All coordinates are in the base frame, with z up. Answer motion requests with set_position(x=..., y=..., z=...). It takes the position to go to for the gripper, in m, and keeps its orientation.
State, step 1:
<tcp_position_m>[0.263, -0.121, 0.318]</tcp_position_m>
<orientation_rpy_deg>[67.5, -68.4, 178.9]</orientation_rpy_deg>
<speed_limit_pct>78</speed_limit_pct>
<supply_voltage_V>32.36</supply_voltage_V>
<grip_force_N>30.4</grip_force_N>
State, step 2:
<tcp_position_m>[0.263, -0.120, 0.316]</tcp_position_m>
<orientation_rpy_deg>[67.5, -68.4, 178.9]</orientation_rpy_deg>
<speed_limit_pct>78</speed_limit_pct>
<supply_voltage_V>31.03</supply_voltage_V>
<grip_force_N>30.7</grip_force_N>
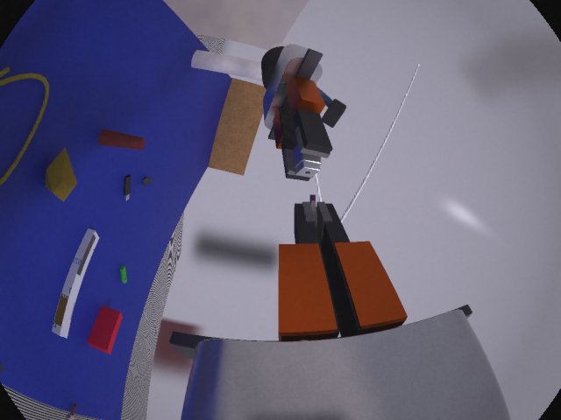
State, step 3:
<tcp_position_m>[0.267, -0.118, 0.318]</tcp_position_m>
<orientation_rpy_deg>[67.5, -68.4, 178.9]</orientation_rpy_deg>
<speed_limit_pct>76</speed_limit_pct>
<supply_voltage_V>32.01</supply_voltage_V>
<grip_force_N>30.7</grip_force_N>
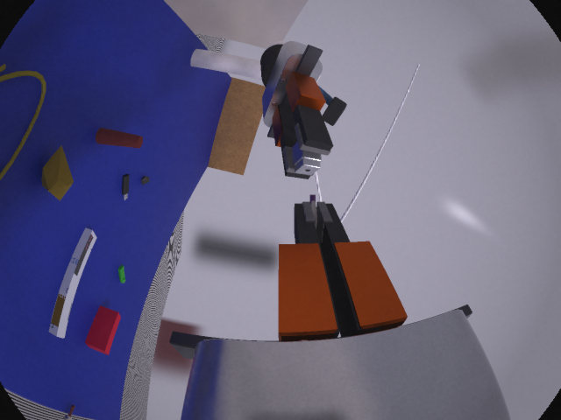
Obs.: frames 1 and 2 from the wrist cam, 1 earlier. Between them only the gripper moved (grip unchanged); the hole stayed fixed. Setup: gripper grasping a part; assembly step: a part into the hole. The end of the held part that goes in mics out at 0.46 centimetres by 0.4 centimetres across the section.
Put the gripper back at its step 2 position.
set_position(x=0.263, y=-0.120, z=0.316)
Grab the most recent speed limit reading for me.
76%
